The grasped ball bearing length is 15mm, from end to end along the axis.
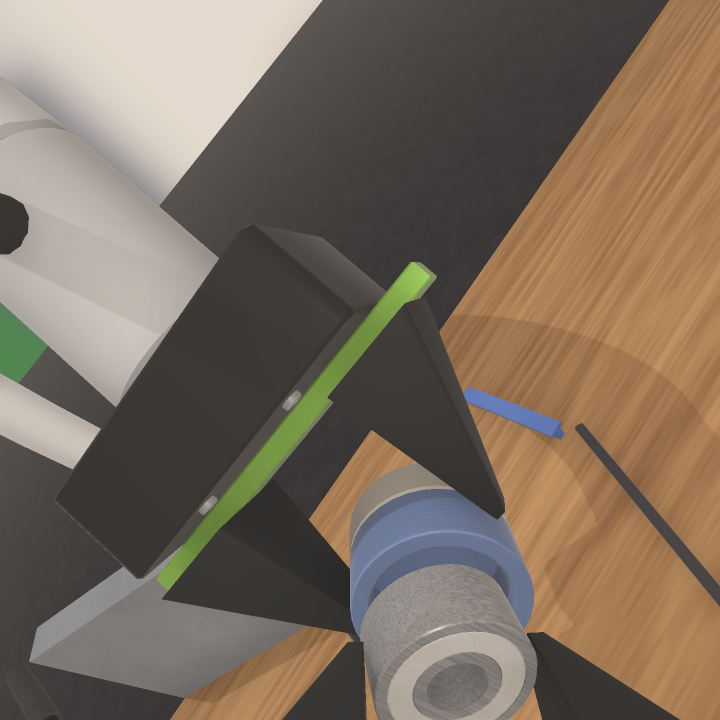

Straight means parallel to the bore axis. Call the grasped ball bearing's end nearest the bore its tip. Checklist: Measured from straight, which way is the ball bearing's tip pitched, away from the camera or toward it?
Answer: The tip is pitched 2° toward the camera.
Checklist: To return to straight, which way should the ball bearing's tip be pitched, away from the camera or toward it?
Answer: The tip should be pitched 2° away from the camera.
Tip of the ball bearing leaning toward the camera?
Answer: Yes
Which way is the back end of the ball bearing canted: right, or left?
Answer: It's canted right.
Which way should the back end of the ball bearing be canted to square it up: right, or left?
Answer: It should be canted left.
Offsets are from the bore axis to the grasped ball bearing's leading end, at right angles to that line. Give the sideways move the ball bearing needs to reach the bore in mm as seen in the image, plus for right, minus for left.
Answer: +2.4 mm
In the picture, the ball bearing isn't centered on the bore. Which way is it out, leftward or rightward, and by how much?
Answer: Leftward, 2.4 mm
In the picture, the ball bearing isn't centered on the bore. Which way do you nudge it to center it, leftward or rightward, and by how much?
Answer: Rightward, 2.4 mm
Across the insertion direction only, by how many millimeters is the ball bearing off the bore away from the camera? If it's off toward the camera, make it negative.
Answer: -3.5 mm
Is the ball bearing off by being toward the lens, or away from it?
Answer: Toward the lens, 3.5 mm.
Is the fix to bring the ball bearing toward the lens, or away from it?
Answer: Away from the lens, 3.5 mm.
